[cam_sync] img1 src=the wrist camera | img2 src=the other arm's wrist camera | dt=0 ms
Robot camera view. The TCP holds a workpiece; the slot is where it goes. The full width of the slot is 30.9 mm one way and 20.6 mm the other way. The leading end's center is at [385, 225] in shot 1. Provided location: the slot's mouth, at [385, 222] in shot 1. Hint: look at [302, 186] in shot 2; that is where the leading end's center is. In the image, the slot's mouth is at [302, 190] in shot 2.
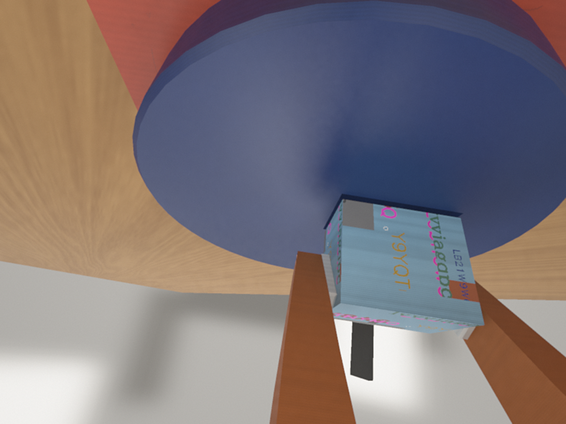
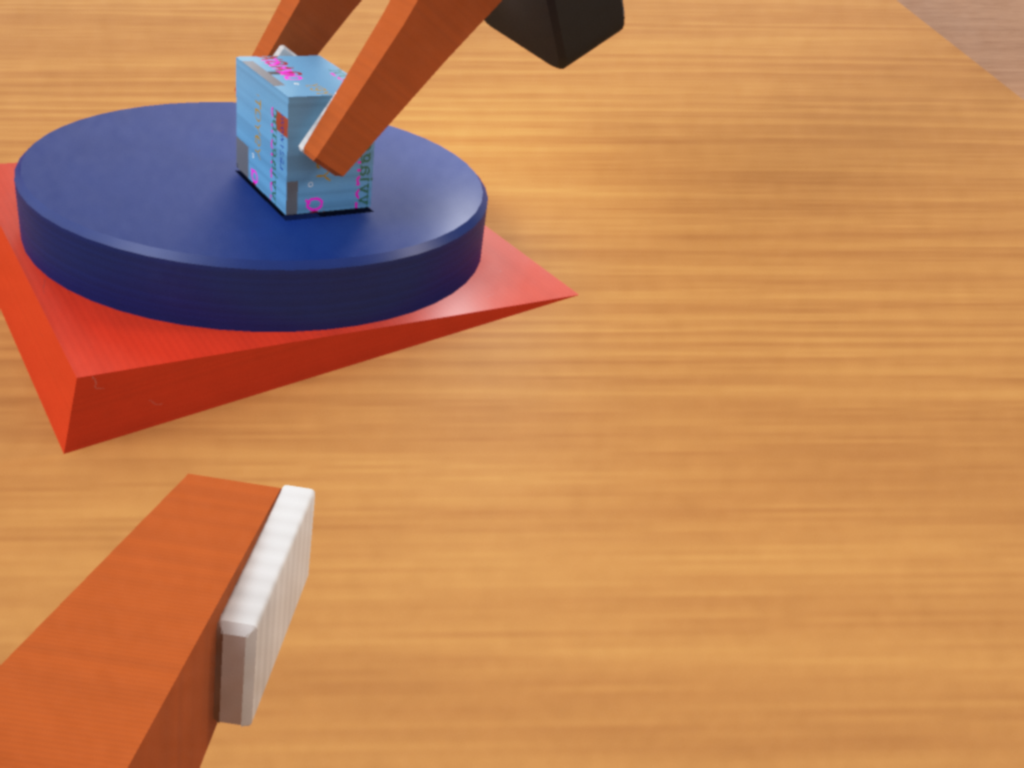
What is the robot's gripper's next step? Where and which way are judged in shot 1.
It's lined up and straight, so guide it straight in.
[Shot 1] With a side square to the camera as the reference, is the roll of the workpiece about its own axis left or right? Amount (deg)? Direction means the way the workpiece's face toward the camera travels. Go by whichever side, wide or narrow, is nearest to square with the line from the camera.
Right, 25°
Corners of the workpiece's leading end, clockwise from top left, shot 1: [342, 199], [460, 218], [418, 247], [324, 232]
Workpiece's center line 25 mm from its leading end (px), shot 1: [391, 320]
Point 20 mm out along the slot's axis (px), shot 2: [305, 103]
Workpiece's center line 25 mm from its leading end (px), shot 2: [305, 74]
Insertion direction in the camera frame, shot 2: [-0.13, 0.86, 0.50]
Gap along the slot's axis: 1 mm
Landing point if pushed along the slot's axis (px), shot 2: [301, 190]
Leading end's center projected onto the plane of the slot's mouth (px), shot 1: [385, 222]
